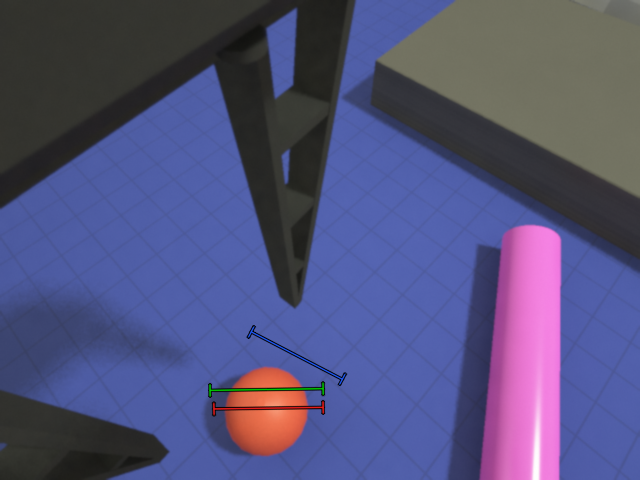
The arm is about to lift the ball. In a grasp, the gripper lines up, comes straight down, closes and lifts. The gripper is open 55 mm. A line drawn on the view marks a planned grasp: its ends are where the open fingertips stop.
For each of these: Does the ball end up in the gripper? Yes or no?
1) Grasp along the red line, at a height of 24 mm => Yes
